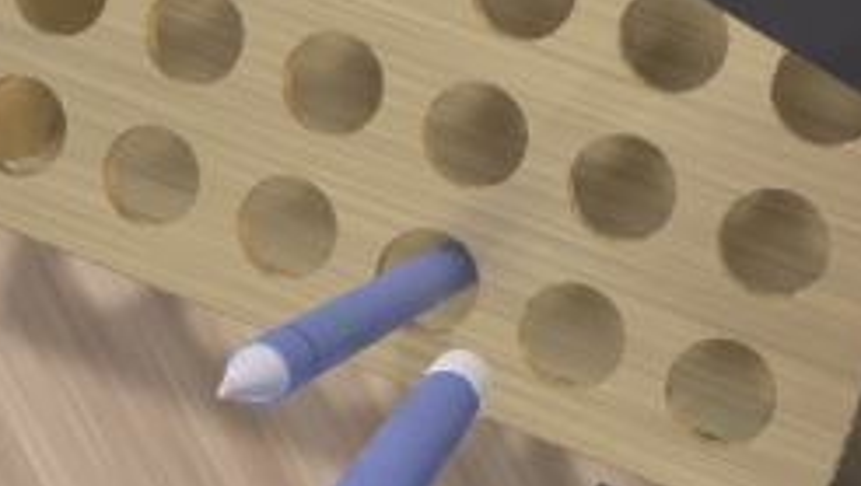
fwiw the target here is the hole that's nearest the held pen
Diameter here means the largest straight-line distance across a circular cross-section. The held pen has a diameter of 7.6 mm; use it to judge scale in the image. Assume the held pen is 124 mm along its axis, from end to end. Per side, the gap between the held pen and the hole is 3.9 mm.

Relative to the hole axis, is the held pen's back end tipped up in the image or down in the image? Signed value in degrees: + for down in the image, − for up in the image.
+1.1

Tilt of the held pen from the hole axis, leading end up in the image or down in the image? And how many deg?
up, 1.1°

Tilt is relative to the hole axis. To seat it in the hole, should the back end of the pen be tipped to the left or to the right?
left

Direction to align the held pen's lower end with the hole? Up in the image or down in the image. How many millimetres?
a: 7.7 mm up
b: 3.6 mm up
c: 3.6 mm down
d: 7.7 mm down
c

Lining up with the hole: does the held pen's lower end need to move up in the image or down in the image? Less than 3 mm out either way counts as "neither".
down
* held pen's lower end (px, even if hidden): (462,380)
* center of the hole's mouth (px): (571,336)
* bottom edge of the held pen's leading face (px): (462,403)
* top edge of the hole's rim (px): (571,282)
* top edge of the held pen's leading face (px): (461,356)
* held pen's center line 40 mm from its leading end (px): (402,461)
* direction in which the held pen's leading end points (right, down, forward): [0.18, -0.10, 0.98]

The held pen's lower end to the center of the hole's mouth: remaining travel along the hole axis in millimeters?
Can't tell exactly from nearly end-on: probably 47 to 81 mm. A side view would settle it.
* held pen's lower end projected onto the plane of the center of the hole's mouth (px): (555,310)
